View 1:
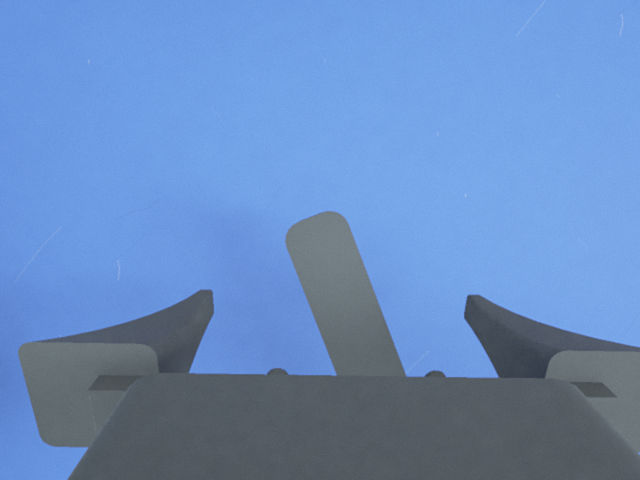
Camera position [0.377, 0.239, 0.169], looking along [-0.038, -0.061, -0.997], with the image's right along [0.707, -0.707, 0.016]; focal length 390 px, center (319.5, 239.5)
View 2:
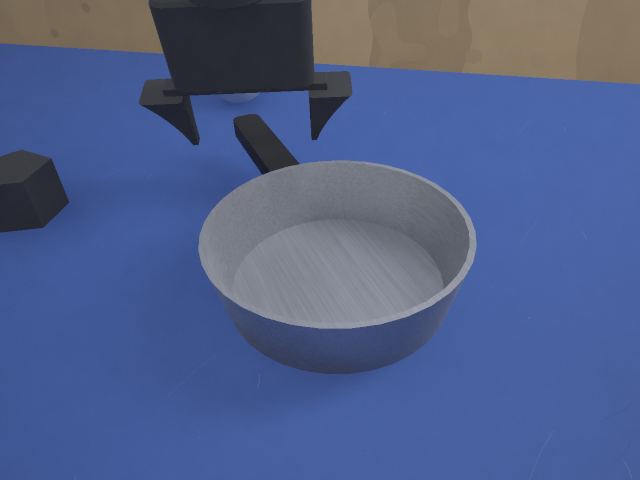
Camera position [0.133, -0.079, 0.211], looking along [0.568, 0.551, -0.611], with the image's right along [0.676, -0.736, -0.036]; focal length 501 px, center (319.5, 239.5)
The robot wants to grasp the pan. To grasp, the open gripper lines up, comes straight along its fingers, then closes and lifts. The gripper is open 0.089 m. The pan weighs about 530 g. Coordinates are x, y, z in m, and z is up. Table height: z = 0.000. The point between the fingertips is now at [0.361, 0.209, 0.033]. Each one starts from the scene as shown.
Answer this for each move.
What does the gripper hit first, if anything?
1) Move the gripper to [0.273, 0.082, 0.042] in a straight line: The pan
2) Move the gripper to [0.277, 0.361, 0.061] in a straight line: The pan
